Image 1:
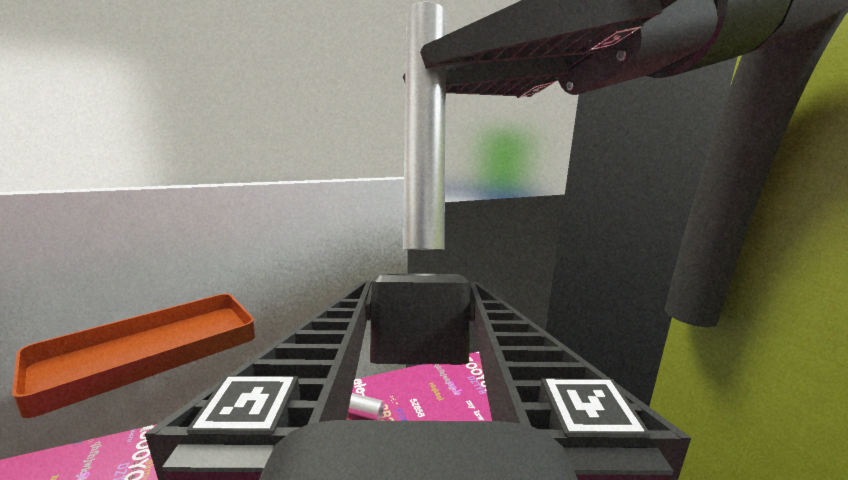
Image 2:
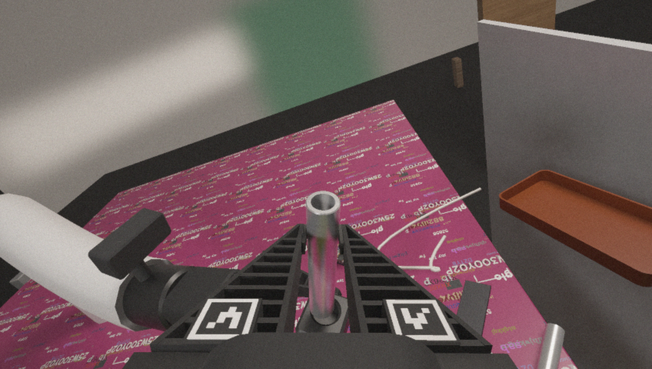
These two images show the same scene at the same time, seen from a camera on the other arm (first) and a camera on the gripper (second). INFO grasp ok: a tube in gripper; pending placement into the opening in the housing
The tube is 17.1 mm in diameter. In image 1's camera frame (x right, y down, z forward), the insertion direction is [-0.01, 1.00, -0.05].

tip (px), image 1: (423, 249)
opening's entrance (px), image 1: (414, 274)
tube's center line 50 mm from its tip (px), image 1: (425, 130)
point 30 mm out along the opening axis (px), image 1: (415, 202)
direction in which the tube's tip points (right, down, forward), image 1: [-0.01, 1.00, -0.05]
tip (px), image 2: (321, 306)
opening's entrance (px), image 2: (325, 310)
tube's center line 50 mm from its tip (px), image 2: (322, 263)
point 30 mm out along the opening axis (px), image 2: (326, 287)
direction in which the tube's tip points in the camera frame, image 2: [-0.02, 0.77, 0.64]
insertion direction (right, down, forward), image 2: [-0.02, 0.77, 0.64]
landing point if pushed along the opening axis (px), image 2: (321, 314)
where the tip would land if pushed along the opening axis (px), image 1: (423, 274)

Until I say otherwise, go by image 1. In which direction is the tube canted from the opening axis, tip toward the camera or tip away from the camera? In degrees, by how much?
0 deg

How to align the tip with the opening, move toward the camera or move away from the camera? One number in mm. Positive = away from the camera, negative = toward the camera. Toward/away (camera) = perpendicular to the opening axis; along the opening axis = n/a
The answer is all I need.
1.7

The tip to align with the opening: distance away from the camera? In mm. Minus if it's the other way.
1.7

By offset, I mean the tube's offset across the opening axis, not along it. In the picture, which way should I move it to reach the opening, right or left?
left

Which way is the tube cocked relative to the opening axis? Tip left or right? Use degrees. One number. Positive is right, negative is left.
0

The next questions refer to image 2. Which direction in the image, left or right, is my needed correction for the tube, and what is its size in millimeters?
Right, 2.8 mm

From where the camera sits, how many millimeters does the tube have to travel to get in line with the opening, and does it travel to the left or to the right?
2.8 mm, to the right
